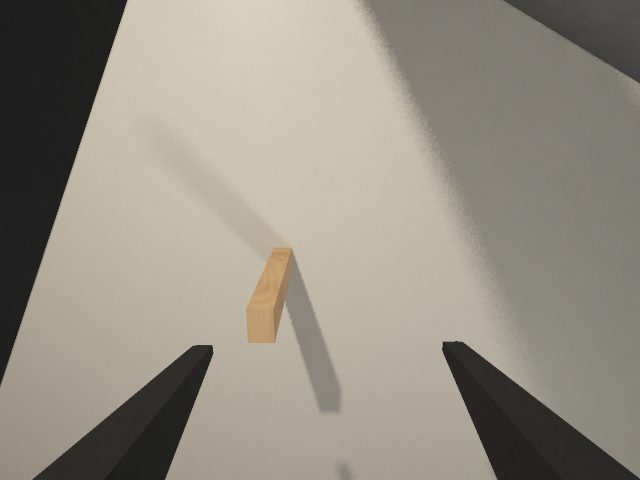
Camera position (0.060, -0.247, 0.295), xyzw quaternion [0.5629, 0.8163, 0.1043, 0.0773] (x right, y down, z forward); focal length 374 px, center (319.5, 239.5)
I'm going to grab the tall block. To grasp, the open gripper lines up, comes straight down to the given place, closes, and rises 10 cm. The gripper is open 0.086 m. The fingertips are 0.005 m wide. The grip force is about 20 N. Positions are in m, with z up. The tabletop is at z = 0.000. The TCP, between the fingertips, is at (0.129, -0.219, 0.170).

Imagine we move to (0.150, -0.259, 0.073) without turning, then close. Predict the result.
It's held firmly, and lifts cleanly.

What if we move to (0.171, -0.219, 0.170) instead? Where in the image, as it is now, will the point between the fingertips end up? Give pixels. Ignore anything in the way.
(289, 433)

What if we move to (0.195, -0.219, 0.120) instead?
(282, 400)

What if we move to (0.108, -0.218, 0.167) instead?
(349, 295)

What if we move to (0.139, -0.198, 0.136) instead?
(360, 340)

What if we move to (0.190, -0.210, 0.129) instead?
(301, 407)

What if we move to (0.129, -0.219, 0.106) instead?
(326, 284)

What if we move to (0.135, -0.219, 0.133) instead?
(322, 315)

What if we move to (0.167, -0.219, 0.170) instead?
(293, 425)
